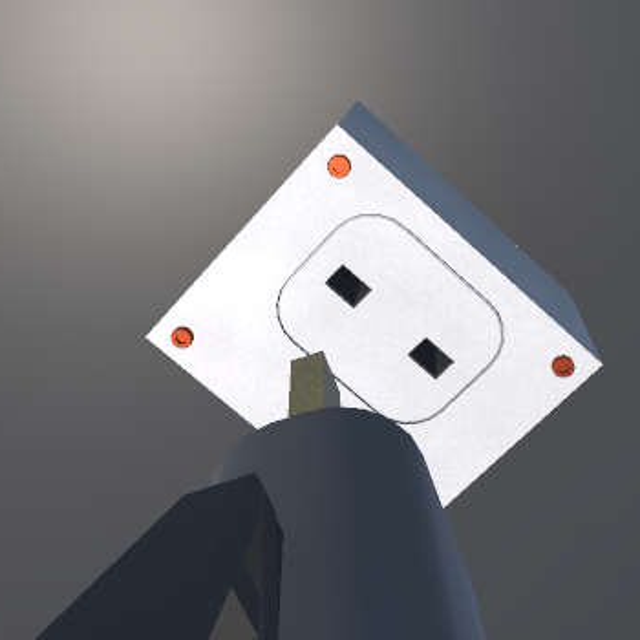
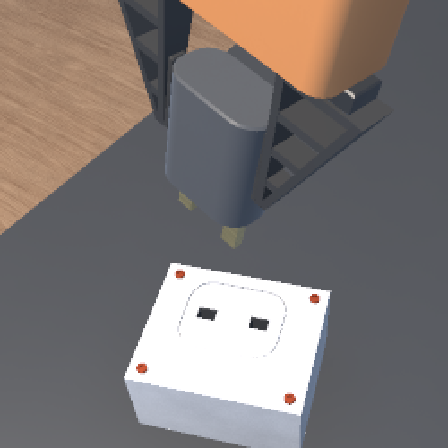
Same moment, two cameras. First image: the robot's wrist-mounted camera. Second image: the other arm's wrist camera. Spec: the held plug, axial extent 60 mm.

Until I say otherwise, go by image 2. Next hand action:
Tilt the held plug's back end 11° to the left and 3° further from the camera, pivoting on its tip. Twist it 30° anticlockwise, as seen from its back end. Move the held plug 4.7 mm to the right and 5.2 mm nearer to the camera. Then push it straight in.
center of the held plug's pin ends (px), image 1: [344, 443]
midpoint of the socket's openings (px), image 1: [389, 322]
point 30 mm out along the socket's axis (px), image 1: [378, 399]
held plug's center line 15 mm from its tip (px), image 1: [350, 535]
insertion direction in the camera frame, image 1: [0.06, -0.24, 0.97]
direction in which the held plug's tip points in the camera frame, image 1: [-0.10, -0.35, 0.93]
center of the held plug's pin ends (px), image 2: [209, 222]
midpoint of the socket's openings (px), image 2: [232, 318]
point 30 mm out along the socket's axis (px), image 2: [228, 272]
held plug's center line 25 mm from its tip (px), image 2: [217, 172]
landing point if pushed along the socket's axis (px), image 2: [220, 309]
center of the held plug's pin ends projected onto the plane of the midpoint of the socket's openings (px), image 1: [377, 291]

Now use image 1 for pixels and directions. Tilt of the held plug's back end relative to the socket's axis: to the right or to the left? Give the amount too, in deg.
10° right

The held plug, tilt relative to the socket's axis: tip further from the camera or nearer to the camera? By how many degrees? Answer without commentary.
5° nearer

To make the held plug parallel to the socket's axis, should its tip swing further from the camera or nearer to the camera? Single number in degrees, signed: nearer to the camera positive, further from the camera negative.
-5
